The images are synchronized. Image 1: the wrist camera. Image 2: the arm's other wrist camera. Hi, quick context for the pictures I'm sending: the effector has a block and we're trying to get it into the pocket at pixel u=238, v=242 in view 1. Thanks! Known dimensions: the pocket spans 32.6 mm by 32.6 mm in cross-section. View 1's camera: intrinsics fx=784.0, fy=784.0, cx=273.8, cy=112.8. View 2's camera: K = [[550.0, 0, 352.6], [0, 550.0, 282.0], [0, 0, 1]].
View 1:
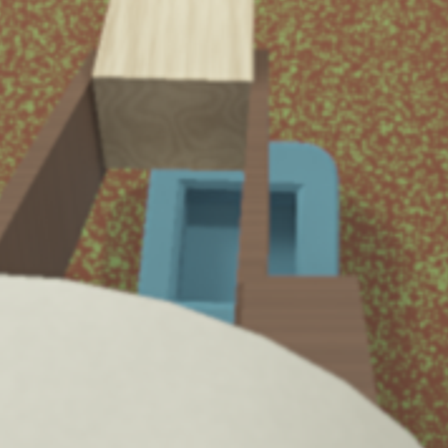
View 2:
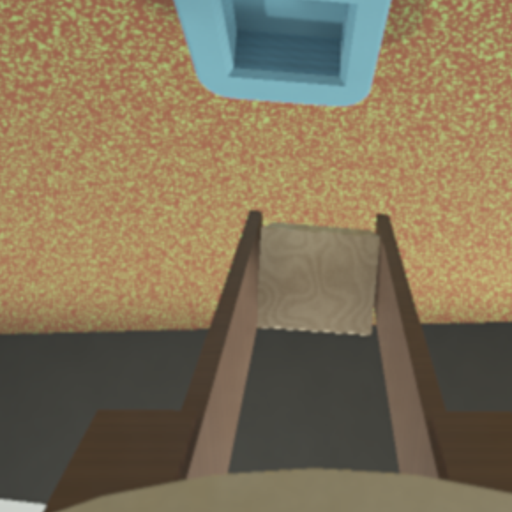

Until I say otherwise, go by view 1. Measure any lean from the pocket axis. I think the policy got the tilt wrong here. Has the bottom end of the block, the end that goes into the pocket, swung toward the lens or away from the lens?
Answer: toward
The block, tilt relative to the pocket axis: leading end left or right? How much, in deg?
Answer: Left, 5°
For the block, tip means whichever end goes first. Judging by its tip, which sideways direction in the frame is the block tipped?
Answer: Left
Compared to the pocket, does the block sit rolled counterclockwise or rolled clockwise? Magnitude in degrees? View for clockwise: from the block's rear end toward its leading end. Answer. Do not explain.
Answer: Counterclockwise, 2°
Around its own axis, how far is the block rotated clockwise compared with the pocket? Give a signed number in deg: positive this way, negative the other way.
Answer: -2
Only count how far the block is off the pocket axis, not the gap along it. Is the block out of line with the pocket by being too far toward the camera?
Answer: No
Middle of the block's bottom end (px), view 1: (182, 121)
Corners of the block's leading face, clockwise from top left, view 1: (123, 75), (249, 79), (248, 172), (105, 168)
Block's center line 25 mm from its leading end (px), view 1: (179, 35)
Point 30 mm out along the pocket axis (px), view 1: (235, 208)
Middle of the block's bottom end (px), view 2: (321, 228)
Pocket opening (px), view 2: (285, 44)
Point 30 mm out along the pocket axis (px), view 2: (279, 143)
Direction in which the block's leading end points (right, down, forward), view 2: [0.08, -0.99, -0.15]
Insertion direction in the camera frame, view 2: [0.03, -0.98, 0.22]
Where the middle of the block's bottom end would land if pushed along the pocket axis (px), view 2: (328, 78)
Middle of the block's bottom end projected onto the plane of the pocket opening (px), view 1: (196, 191)
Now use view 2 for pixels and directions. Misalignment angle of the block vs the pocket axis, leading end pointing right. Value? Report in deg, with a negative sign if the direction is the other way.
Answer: 1
